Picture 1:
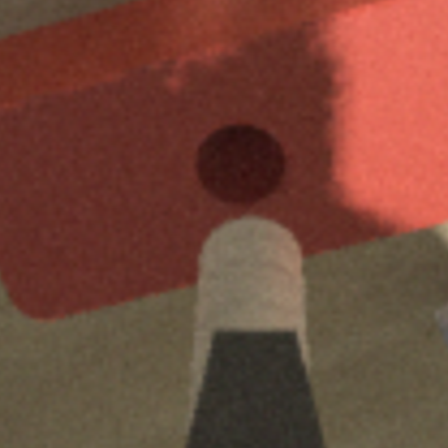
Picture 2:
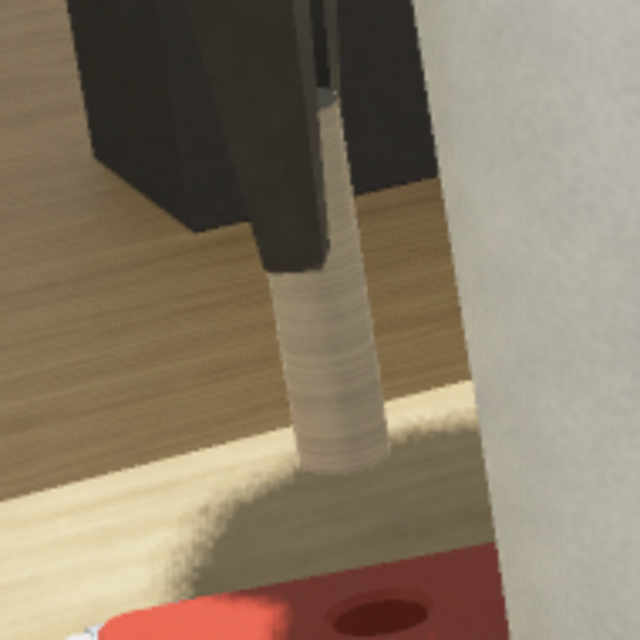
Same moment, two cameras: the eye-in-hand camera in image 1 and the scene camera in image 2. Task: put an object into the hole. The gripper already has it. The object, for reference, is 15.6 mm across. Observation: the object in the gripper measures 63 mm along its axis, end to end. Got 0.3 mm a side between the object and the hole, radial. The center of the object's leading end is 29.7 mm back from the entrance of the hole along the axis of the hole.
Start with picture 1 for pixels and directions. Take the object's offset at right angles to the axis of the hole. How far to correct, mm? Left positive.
2.0 mm
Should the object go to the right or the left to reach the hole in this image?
The left
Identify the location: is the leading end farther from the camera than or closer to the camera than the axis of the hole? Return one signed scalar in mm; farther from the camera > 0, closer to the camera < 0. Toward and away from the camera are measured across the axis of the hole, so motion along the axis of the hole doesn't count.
-0.1
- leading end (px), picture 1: (251, 261)
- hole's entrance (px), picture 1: (240, 168)
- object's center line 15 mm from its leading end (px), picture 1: (250, 316)
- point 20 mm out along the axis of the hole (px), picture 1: (238, 228)
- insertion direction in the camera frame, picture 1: [0.00, -0.42, 0.91]
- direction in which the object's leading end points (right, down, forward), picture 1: [0.00, -0.39, 0.92]
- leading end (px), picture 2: (344, 454)
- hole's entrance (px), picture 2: (380, 612)
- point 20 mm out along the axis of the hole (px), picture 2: (364, 505)
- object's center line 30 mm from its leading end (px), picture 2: (318, 289)
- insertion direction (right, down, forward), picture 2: [0.07, 0.91, 0.41]
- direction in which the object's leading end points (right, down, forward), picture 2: [0.07, 0.89, 0.44]
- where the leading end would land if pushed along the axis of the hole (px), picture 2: (368, 612)
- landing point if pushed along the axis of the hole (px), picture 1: (251, 168)
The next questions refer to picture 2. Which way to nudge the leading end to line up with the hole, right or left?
right
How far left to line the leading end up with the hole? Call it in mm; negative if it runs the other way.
-2.0
